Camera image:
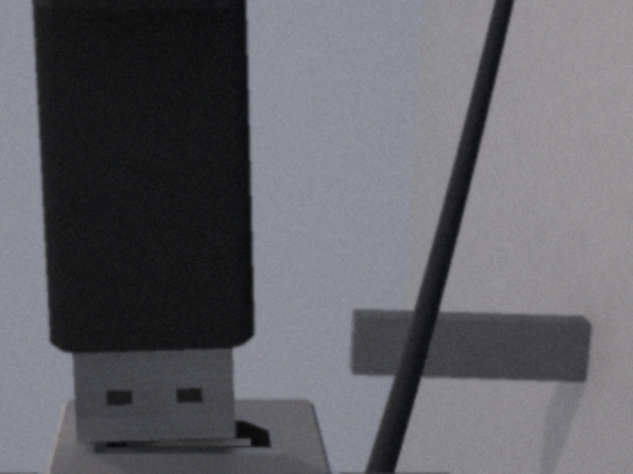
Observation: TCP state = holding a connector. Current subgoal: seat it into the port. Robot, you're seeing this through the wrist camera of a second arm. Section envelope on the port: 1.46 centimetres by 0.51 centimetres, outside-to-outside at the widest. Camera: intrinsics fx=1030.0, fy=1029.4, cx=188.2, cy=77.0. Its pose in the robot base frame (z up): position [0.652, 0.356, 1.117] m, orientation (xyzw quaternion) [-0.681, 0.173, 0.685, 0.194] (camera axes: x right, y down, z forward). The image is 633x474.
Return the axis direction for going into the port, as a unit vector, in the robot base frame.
[-0.62, -0.78, -0.03]
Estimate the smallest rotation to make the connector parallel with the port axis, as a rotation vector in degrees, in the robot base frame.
[-1, 1, -1]
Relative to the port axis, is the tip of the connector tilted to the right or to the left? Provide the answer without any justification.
Right
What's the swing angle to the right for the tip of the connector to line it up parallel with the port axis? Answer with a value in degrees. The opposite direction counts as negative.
-2
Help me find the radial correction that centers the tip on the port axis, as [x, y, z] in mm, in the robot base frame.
[-0.1, 0.1, -2.9]
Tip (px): [156, 430]
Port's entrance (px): [188, 433]
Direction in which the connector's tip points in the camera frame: [0.03, 0.99, 0.13]
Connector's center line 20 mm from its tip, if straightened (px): [155, 216]
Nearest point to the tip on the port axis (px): [188, 430]
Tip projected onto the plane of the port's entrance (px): [156, 434]
